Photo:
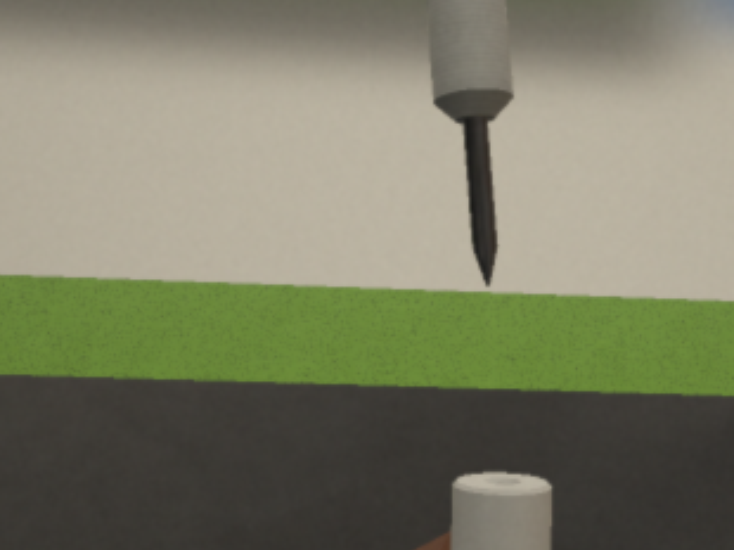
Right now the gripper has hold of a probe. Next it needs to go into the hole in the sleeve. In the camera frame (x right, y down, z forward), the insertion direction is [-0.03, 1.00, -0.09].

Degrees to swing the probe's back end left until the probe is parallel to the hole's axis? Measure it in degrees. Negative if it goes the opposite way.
-5.9

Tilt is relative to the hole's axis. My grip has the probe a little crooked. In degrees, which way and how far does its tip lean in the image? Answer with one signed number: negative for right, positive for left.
-5.9°

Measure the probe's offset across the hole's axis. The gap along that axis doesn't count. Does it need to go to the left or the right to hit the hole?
right

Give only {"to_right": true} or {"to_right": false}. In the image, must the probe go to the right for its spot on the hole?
{"to_right": true}

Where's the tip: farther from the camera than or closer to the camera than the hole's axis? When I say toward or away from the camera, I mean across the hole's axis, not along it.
Closer

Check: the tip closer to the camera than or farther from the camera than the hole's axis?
Closer
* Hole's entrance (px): (502, 481)
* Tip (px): (488, 286)
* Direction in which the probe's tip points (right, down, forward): [0.08, 0.98, -0.16]
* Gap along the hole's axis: 18.7 mm
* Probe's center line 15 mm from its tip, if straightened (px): (492, 122)
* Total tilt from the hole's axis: 6.9°
